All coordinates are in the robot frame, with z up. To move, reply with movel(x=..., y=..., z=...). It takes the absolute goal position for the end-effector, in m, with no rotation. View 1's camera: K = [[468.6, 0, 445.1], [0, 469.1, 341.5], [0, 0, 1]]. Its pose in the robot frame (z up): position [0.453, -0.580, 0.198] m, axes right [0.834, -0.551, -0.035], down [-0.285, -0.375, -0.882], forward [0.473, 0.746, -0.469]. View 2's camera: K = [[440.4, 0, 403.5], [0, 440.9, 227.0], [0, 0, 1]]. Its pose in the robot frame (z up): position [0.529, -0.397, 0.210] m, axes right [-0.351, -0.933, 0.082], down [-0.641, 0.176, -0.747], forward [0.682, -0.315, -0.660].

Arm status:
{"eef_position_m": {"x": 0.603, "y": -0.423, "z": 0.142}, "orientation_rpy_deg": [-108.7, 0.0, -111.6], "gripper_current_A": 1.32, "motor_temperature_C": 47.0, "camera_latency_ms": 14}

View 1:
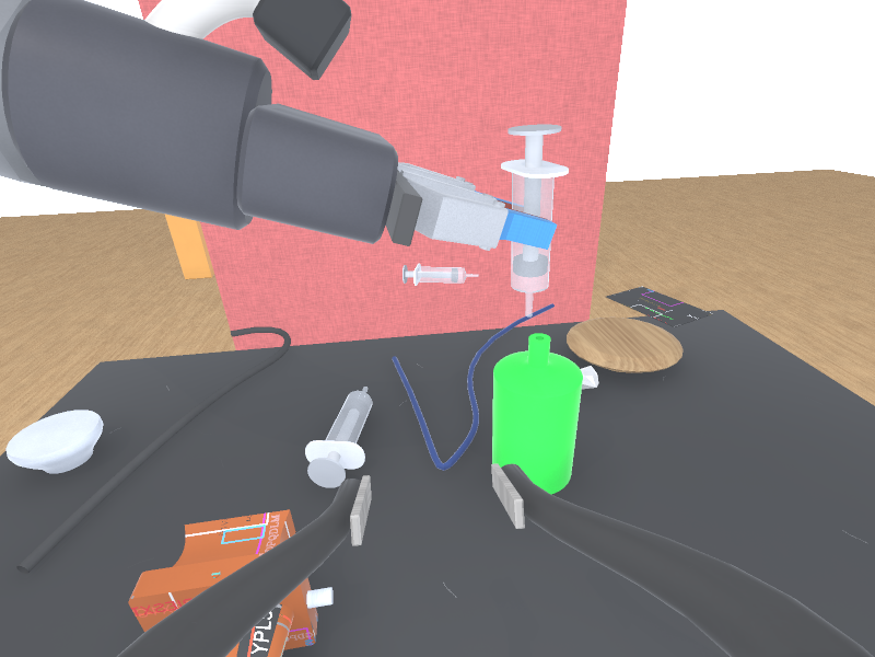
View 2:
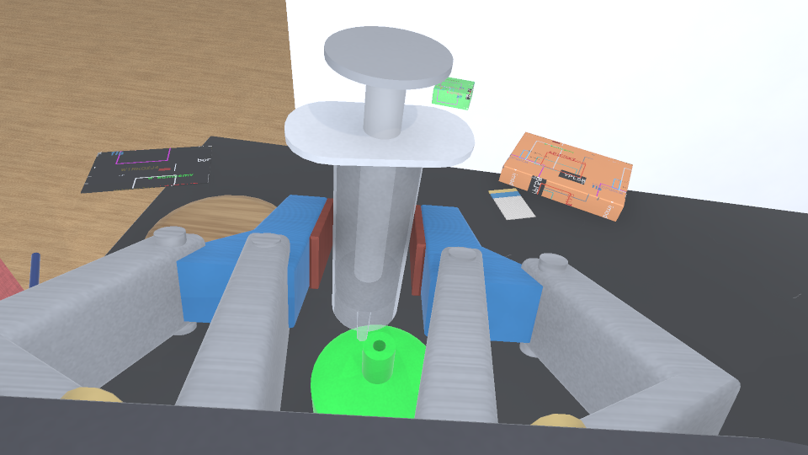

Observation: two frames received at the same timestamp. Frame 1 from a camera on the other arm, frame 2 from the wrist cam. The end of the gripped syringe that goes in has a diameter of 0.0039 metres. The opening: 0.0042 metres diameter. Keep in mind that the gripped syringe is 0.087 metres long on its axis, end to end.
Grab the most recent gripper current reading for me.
1.32 A
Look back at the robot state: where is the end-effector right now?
{"x": 0.603, "y": -0.423, "z": 0.142}
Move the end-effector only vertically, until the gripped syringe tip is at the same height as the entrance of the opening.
movel(x=0.603, y=-0.423, z=0.131)
